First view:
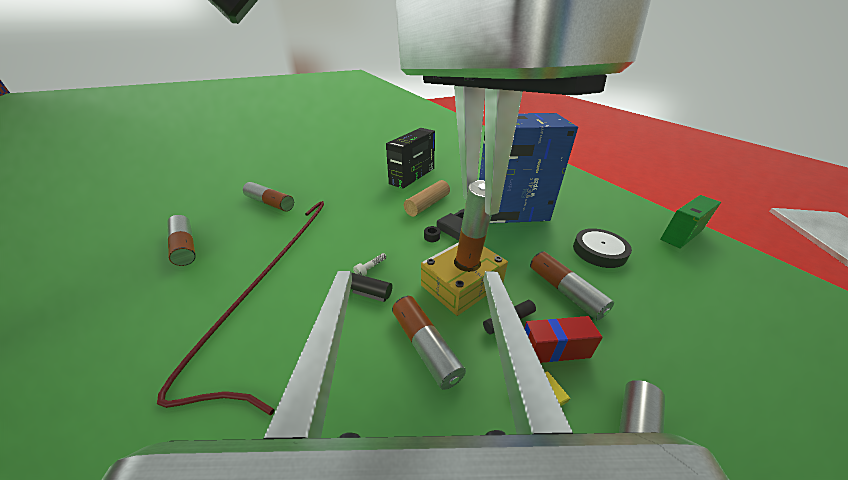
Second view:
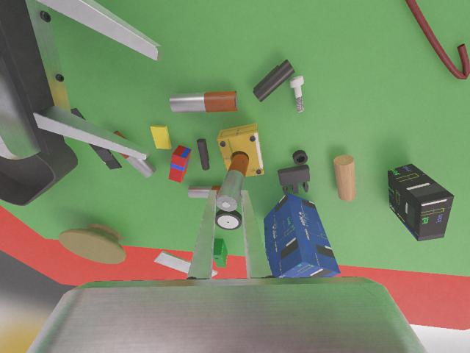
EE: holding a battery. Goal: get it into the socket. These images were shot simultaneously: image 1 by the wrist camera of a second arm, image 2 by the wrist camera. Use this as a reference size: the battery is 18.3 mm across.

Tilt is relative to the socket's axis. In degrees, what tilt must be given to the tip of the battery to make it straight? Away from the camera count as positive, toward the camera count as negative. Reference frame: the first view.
-6°
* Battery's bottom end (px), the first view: x=467, y=259
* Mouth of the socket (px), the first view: x=467, y=262
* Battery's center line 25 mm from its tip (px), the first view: x=472, y=235
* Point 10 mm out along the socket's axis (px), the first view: x=468, y=252
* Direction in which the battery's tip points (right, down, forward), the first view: [-0.06, 0.72, 0.69]
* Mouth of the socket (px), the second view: x=239, y=159
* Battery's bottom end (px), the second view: x=240, y=160
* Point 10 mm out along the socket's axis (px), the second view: x=239, y=164
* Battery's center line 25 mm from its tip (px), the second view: x=236, y=174
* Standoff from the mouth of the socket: 1.8 mm
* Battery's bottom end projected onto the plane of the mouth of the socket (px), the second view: x=241, y=159
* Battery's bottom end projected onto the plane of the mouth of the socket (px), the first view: x=467, y=261
